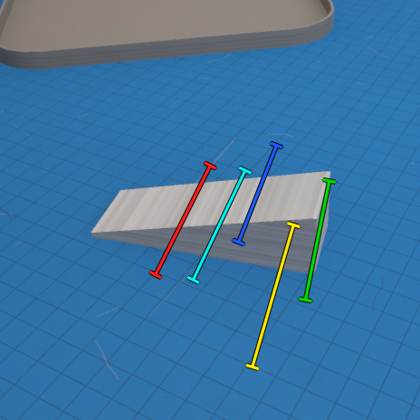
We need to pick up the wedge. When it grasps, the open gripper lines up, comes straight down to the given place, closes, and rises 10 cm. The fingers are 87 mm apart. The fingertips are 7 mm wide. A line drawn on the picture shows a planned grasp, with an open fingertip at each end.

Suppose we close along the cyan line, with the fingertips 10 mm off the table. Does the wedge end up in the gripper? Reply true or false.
true
